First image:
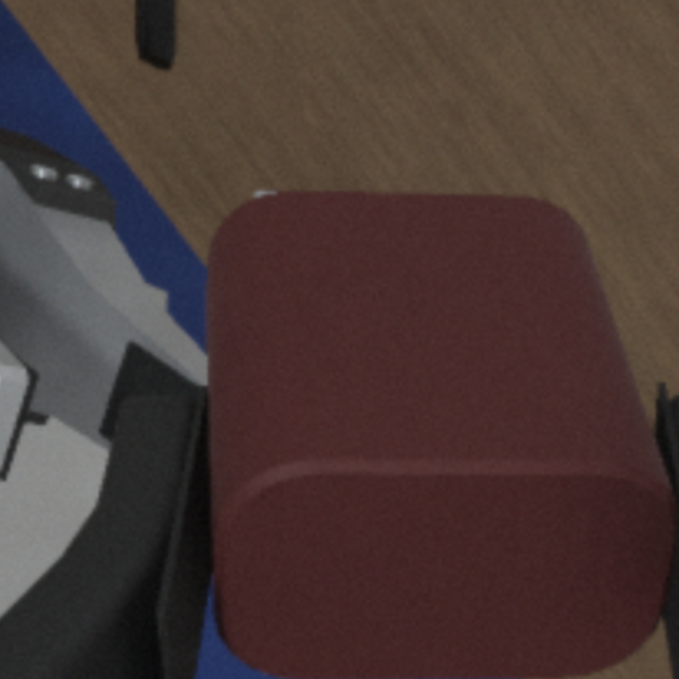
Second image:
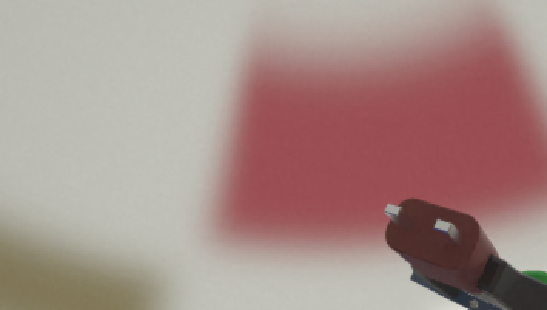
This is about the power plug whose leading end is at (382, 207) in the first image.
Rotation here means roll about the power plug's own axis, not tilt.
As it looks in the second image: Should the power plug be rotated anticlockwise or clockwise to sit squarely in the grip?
Clockwise

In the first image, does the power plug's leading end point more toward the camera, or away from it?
Away
